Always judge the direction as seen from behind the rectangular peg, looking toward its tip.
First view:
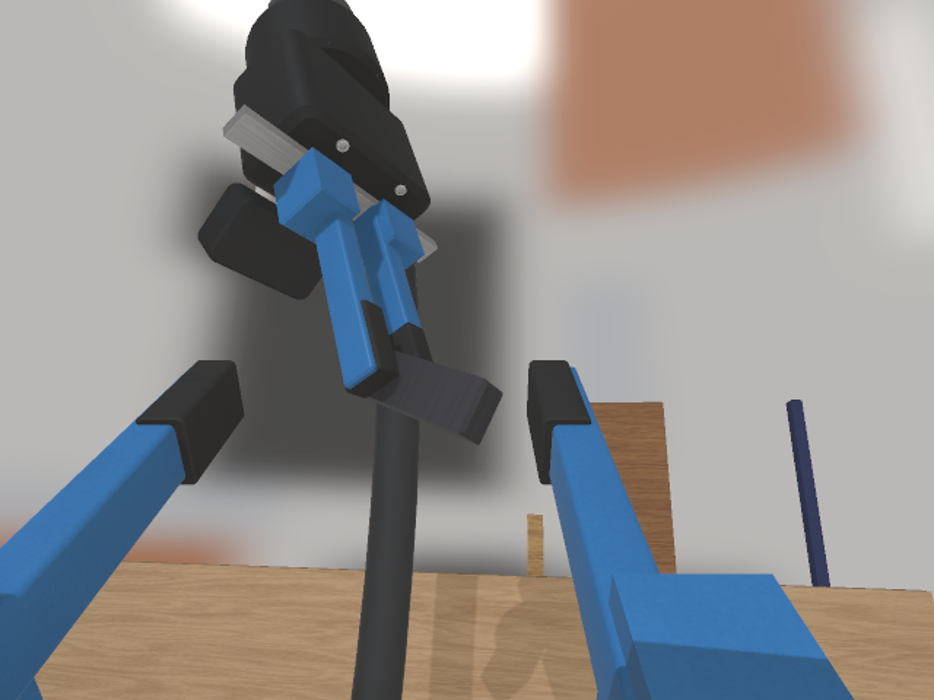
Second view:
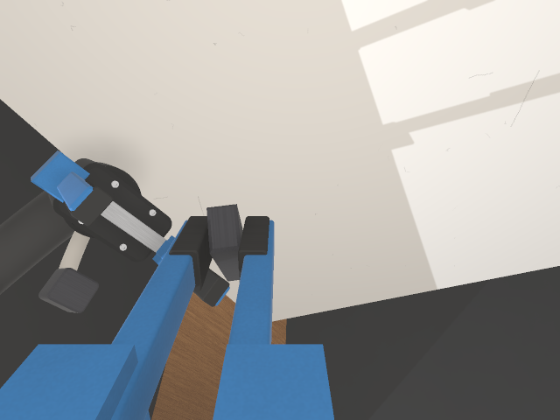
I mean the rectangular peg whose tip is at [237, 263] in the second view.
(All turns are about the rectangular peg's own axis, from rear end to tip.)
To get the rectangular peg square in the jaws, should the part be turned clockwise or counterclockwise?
Clockwise
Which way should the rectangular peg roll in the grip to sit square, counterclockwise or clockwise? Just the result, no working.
Clockwise
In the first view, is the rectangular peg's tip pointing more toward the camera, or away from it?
Toward
